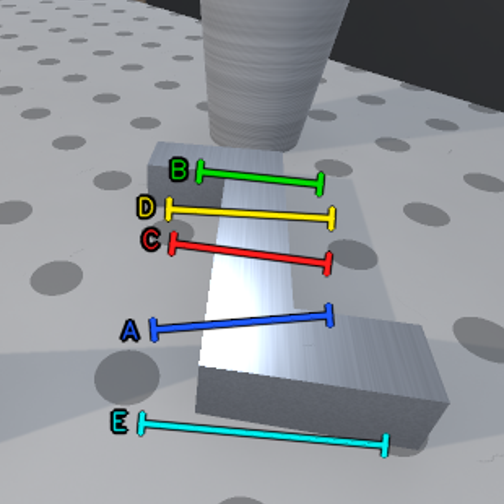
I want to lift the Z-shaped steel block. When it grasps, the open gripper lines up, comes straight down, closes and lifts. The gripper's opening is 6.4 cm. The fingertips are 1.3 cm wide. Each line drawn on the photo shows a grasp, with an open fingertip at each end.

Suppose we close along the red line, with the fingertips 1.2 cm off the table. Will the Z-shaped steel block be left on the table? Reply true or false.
false
